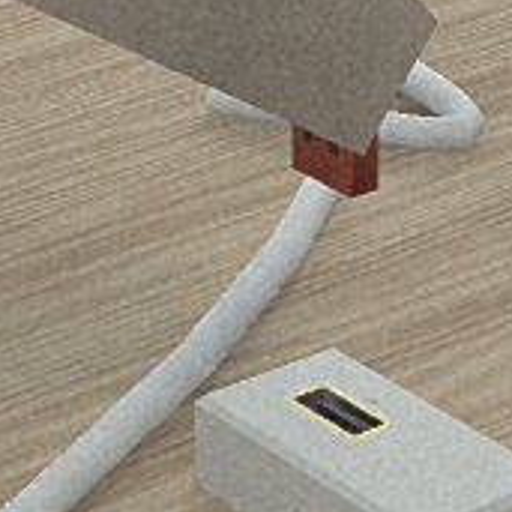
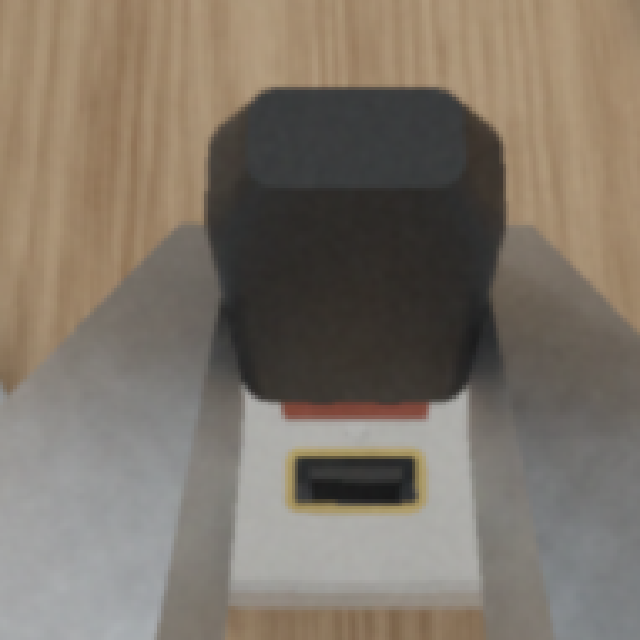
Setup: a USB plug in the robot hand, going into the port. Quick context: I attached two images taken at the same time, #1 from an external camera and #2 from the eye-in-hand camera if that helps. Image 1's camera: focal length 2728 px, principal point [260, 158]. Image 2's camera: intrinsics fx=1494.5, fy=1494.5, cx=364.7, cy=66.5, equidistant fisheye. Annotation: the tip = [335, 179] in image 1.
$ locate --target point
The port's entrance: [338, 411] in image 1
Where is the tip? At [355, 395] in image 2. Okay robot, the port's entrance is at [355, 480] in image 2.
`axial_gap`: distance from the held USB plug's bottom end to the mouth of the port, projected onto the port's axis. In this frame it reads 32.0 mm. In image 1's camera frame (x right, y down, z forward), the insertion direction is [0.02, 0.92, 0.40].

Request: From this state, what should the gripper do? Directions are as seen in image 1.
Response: It's lined up and straight, so guide it straight in.
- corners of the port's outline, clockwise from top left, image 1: [291, 398], [324, 386], [386, 423], [353, 436]
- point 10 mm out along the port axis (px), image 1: [337, 340]
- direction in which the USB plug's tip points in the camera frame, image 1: [0.02, 0.92, 0.39]
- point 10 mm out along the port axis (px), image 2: [355, 457]
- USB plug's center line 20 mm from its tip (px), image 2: [355, 315]
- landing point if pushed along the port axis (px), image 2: [355, 480]
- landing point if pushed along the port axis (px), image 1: [338, 411]
